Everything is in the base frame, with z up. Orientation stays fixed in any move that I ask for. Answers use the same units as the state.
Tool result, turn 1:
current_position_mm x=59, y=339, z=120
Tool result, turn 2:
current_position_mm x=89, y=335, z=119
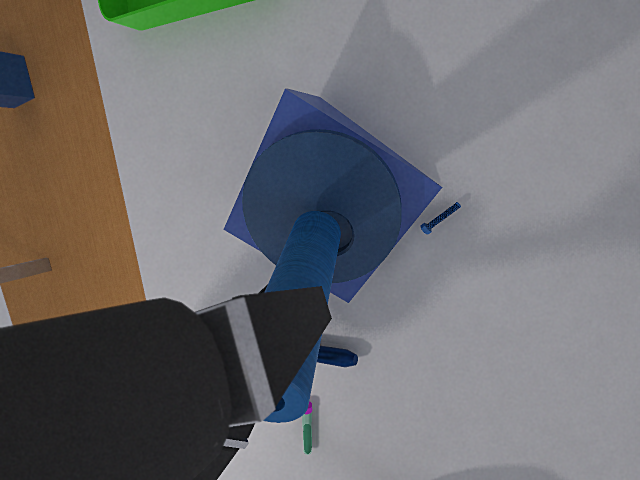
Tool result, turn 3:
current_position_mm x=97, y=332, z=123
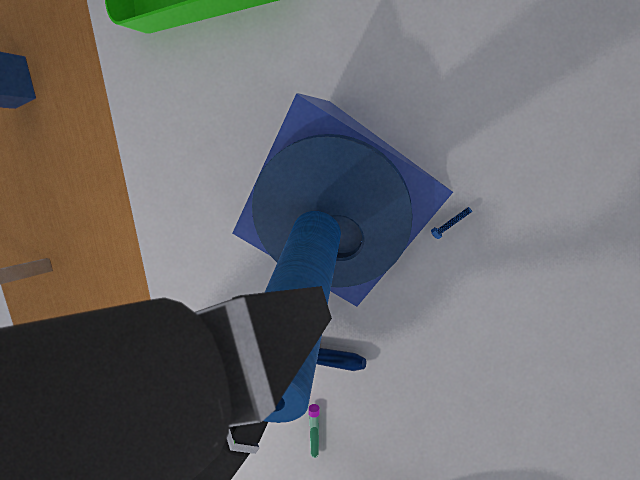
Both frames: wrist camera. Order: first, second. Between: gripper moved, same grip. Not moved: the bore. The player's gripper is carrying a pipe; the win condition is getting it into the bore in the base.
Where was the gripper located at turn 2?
x=89, y=335, z=119
